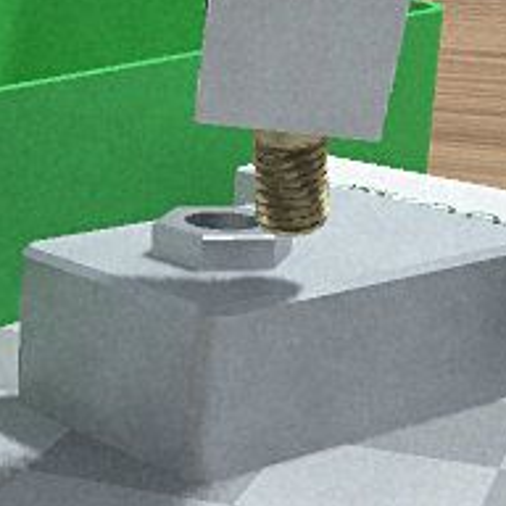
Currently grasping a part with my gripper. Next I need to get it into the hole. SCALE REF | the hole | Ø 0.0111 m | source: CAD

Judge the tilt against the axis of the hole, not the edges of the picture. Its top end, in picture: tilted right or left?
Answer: left
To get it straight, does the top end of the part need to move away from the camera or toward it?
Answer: Away
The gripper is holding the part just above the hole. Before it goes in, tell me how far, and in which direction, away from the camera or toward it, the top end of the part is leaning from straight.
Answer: 20 degrees, toward the camera
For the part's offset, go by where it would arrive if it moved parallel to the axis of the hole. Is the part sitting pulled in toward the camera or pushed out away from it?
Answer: Pulled in toward the camera, 12.6 mm.
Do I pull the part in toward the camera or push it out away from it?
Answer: Push it out away from the camera, 12.6 mm.
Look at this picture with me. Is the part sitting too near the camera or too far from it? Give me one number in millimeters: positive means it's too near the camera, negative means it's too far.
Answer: +12.6 mm
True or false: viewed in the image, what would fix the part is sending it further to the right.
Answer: False
